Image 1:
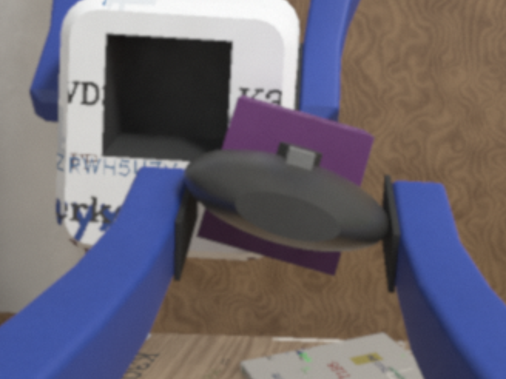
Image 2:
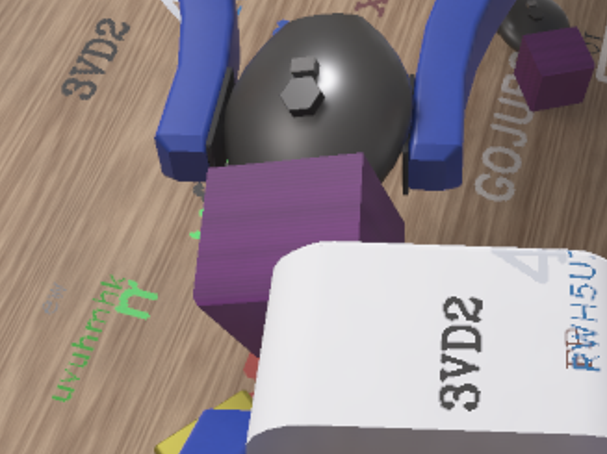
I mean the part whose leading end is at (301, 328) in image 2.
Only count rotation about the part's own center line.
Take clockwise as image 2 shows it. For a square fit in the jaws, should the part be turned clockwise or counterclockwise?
clockwise

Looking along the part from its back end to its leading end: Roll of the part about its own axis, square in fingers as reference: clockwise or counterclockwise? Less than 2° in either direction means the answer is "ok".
clockwise

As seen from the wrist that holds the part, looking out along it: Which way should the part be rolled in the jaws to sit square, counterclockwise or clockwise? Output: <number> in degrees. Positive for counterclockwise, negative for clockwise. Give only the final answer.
13
